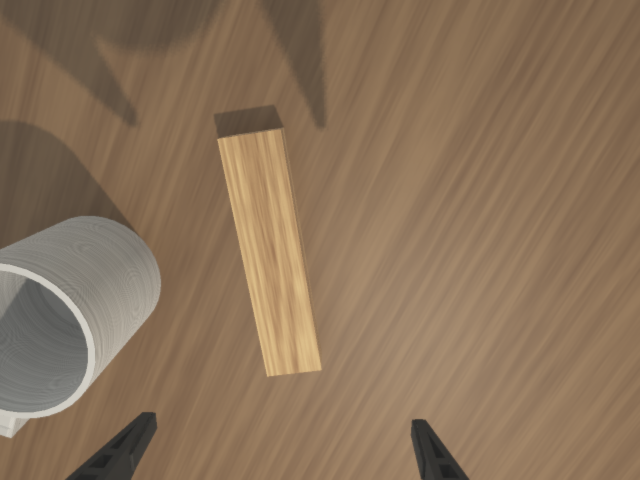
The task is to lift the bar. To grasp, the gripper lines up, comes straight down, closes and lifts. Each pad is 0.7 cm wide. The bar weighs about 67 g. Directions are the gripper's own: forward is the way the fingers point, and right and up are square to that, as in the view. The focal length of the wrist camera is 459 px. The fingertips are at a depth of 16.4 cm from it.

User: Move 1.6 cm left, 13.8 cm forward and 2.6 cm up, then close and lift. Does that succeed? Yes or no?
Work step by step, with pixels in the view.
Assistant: Open fingertips: [207, 238] and [352, 241]
Their height above the table: 0.9 cm
Way in: clear.
The fingers overlap it by 1.1 cm from their tips.
Width at the pads: 3.7 cm
Once gripped, the pads press on it about 5° from head-on.
Weight: about 67 g
Center of mass: [275, 257], 1.2 cm horizontally from the middle of where it's gripped
The pads can hold that.
Answer: Yes

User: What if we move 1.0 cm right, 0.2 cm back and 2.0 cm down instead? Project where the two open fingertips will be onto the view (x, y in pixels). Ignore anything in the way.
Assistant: [186, 470] and [436, 477]

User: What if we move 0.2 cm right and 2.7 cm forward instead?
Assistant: [185, 377] and [405, 382]

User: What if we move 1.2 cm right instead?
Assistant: [190, 421] and [445, 427]

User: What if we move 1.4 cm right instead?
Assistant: [194, 421] and [449, 428]
